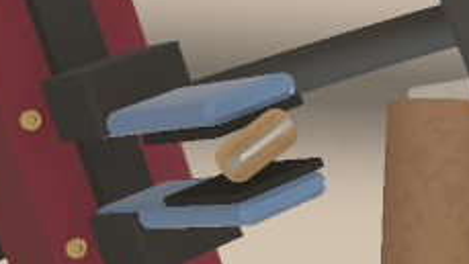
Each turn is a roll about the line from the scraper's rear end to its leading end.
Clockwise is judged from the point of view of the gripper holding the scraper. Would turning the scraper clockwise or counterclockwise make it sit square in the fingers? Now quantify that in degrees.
20° counterclockwise

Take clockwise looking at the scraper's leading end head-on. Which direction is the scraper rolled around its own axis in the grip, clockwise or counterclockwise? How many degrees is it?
20° counterclockwise

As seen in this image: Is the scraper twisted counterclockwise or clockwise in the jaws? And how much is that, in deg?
20° counterclockwise

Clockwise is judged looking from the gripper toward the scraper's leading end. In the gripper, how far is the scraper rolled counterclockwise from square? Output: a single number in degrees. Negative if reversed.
-20
